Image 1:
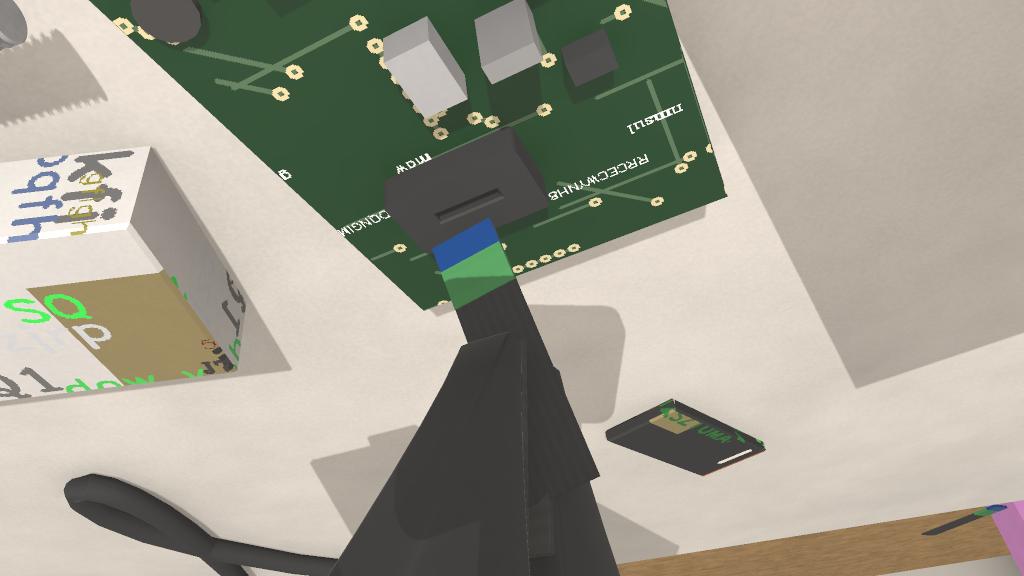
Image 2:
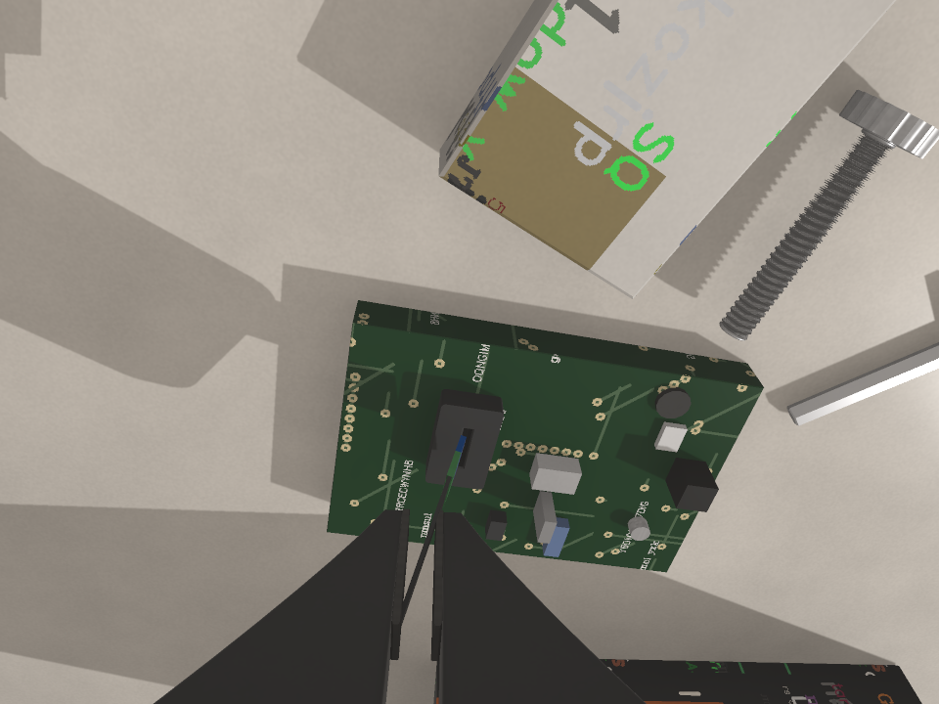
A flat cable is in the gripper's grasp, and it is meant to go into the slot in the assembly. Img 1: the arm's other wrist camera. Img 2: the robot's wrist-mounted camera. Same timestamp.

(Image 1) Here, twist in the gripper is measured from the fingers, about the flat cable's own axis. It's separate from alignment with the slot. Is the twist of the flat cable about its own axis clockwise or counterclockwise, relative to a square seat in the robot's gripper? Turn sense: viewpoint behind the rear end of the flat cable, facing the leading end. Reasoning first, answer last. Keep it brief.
Across its leading end, its midline runs from (433, 250) to (490, 219)
Square in the fingers, that would run from (435, 251) to (488, 217)
So it's rolled about 7° clockwise
Answer: clockwise

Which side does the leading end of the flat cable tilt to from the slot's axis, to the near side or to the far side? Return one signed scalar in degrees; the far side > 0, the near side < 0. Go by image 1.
-9

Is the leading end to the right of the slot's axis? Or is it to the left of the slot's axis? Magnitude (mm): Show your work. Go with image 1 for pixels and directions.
Leading end at (461, 234), slot at (468, 206)
Gap along the axis ≈ 3.3 mm
Pushed straight in, it lands at (460, 216)
Its miss has a component of 8.9 px left
Scale that way ≈ 7.18 px/mm
Offset = 8.9 / 7.18 = 1.2 mm
Answer: left, 1.2 mm

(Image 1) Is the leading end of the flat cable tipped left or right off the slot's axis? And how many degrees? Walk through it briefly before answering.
Leading end at (461, 234)
30 mm back along its center line: (541, 435)
If it were straight, that would be at (481, 435)
The difference has a component of 61.5 px right
At about 8.61 px/mm, that's 61.5 / 8.61 = 7.1 mm
Its rear end leans asin(7.1 / 30) = 14° that way, so its leading end points left
Answer: left, 14 degrees

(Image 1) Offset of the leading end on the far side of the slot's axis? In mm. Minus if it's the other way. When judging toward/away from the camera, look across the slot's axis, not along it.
1.9
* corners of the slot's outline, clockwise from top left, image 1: (434, 215), (496, 189), (502, 197), (440, 222)
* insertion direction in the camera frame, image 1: [-0.12, -0.80, 0.59]
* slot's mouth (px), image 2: (463, 448)
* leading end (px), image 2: (459, 451)
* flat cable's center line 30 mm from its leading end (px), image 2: (411, 589)
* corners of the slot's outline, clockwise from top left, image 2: (463, 429), (472, 430), (462, 467), (454, 466)
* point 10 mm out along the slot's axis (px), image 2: (464, 484)
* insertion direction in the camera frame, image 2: [-0.03, -0.53, 0.85]
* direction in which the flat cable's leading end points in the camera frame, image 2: [0.24, -0.60, 0.76]
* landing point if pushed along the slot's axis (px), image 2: (458, 440)

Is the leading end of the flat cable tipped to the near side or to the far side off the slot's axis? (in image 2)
near side

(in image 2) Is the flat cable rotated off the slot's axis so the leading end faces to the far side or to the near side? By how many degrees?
near side, 6 degrees
